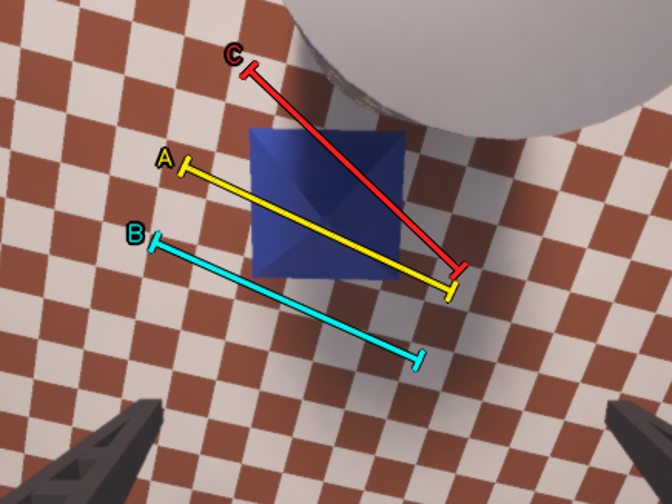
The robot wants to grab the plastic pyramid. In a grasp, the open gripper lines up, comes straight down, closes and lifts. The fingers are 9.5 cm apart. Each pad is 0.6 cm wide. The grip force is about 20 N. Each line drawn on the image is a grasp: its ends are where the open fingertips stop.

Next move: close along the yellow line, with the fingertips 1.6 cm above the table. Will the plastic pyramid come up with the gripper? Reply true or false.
false
